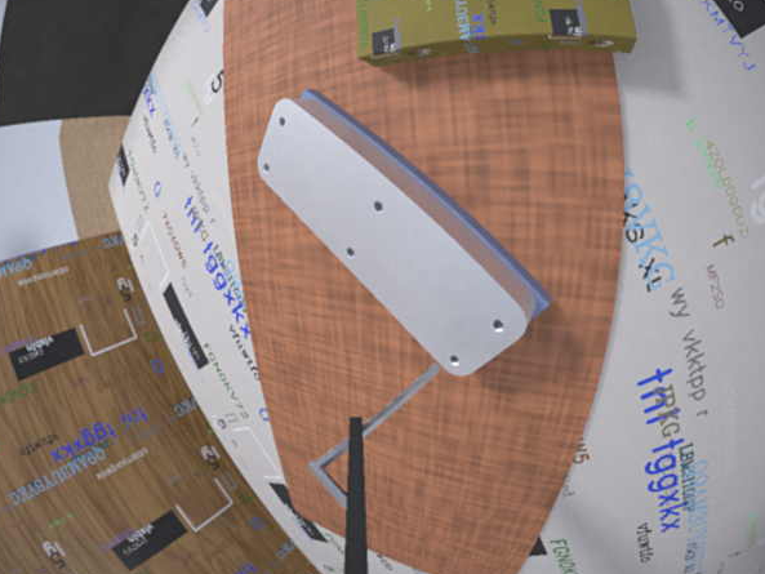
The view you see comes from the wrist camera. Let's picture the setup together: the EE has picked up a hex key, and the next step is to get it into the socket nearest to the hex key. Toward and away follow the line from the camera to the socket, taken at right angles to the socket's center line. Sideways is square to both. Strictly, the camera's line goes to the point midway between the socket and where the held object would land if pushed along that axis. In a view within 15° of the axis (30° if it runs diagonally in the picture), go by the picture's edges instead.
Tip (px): [437, 366]
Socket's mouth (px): [453, 360]
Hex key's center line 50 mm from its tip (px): [347, 443]
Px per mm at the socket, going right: 2.2
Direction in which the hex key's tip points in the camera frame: [0.75, -0.47, 0.47]
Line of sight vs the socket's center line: 42°
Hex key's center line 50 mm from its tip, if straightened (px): [367, 445]
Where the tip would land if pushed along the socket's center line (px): [450, 351]
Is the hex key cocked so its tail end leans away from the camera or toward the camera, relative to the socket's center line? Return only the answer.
Away
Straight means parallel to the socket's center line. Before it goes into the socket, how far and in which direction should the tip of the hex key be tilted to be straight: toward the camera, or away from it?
15° away from the camera
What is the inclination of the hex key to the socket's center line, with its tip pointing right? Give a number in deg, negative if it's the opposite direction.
7
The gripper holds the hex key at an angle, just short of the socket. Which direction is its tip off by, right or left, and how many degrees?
Right, 7 degrees
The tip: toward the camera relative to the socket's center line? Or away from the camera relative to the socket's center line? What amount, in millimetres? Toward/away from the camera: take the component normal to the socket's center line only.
Toward, 2.6 mm
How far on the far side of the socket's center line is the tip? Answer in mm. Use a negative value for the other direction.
-2.6
